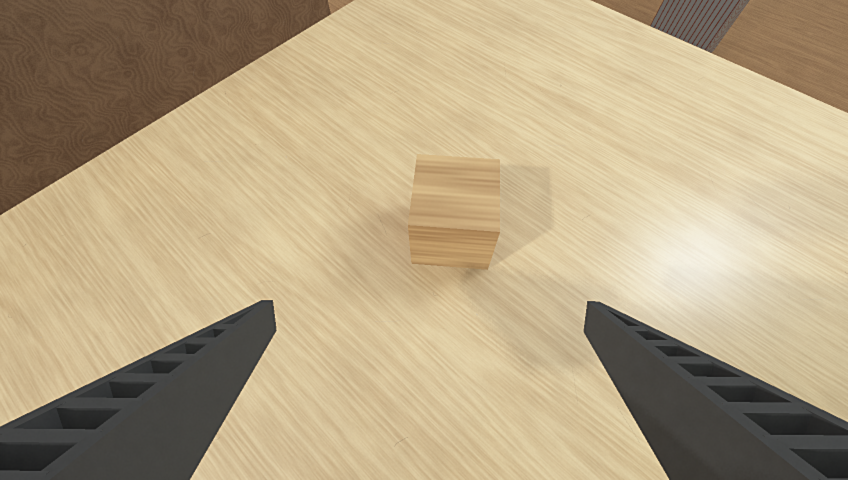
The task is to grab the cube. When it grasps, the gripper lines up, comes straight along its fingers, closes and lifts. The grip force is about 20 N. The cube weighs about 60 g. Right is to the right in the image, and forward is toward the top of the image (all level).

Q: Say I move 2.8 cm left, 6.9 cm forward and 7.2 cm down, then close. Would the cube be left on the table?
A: Yes.

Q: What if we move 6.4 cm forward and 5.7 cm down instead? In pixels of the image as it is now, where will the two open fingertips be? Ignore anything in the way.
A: (332, 233) and (525, 233)

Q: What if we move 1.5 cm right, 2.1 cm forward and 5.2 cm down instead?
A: (349, 305) and (568, 305)

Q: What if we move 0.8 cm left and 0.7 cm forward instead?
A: (257, 295) and (559, 296)
